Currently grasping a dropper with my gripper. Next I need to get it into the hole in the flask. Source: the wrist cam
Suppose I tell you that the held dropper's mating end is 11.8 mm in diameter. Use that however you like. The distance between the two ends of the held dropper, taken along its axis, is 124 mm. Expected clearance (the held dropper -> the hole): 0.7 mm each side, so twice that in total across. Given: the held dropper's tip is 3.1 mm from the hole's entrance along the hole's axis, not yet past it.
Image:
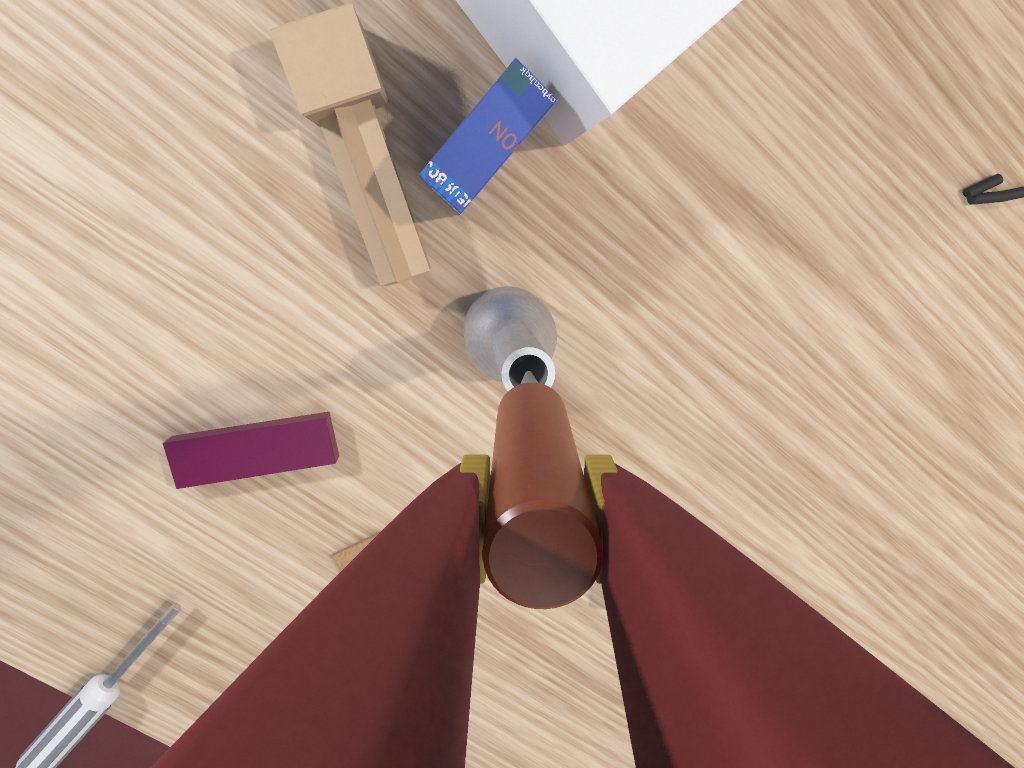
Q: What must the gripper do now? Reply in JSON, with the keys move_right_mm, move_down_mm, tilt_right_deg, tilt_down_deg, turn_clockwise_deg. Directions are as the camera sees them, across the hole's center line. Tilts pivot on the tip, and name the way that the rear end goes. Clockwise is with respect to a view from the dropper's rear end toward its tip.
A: {"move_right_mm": 0.3, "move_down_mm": 0.5, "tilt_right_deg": 5, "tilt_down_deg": 1, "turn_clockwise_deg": 0}

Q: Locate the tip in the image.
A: (528, 374)

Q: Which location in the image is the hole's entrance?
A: (528, 373)

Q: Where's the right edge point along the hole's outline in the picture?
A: (547, 373)

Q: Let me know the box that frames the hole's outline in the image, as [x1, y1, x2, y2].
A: [508, 354, 547, 392]

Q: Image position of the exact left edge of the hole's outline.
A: (508, 374)

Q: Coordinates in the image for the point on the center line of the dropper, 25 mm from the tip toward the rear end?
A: (530, 393)

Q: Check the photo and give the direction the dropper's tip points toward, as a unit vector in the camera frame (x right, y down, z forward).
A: [0.00, -0.25, 0.97]

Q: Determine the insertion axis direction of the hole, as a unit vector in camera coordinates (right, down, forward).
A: [-0.10, -0.26, 0.96]

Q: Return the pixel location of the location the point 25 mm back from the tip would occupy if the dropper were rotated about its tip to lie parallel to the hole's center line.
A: (538, 394)

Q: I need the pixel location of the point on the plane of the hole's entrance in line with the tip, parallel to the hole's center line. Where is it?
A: (527, 372)

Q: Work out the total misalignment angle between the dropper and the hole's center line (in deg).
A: 6
